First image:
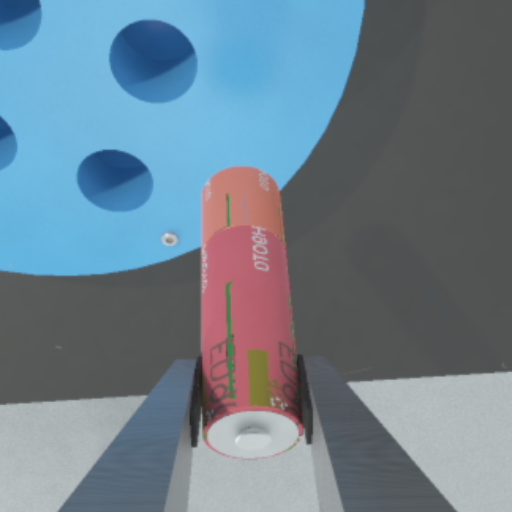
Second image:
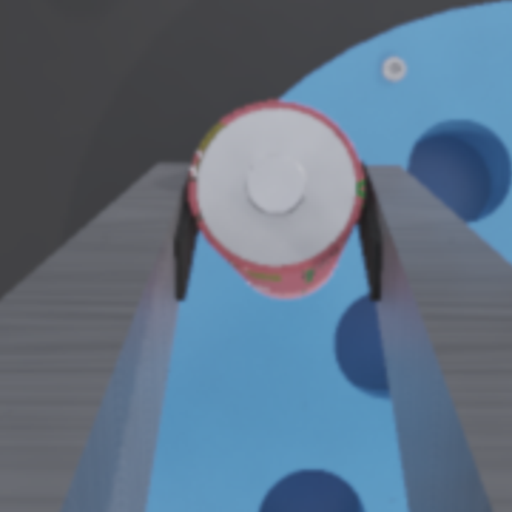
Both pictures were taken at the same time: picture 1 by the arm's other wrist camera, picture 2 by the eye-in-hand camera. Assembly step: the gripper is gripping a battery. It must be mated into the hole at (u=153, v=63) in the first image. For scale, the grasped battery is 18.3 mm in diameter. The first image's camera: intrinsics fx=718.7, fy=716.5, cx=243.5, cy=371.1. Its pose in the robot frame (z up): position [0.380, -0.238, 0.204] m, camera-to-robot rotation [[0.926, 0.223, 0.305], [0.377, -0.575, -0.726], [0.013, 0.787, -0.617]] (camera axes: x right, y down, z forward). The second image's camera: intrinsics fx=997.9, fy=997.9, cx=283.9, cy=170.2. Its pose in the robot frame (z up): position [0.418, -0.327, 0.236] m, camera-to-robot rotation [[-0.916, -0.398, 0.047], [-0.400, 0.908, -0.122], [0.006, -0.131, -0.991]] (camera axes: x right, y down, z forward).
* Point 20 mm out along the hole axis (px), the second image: (400, 348)
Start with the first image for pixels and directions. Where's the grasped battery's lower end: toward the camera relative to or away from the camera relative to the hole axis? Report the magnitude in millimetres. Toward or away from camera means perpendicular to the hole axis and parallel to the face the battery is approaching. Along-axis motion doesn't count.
Away, 15.3 mm
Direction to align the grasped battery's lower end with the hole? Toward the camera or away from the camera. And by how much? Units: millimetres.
Toward, 15.3 mm
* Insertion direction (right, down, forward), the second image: [-0.01, 0.13, 0.99]
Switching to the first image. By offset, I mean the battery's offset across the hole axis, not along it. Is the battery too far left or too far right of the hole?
right
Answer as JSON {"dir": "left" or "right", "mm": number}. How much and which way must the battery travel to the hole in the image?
{"dir": "left", "mm": 21.9}
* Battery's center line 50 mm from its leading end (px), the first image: (249, 368)
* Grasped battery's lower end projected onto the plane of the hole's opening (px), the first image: (239, 126)
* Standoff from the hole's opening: 28.6 mm
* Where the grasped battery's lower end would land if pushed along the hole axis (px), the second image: (284, 252)
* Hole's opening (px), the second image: (387, 344)
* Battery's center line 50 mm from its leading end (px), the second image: (279, 205)
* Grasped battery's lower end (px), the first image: (240, 196)
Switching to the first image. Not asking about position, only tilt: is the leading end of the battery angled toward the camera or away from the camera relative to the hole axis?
Toward
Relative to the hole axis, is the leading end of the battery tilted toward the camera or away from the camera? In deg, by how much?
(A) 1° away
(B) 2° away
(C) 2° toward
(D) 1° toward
C
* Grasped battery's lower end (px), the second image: (285, 244)
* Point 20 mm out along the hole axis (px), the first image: (147, 110)
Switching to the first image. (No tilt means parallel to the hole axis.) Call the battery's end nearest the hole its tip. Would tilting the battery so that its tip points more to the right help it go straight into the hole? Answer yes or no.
yes
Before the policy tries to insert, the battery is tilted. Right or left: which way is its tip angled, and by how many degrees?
Left, 2 degrees
